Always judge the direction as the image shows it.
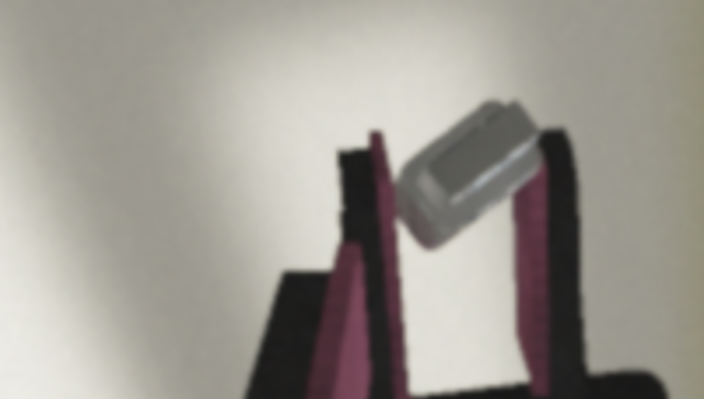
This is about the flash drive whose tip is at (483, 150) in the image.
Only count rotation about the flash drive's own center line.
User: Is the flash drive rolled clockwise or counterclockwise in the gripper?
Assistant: counterclockwise
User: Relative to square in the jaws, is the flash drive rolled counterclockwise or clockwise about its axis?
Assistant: counterclockwise
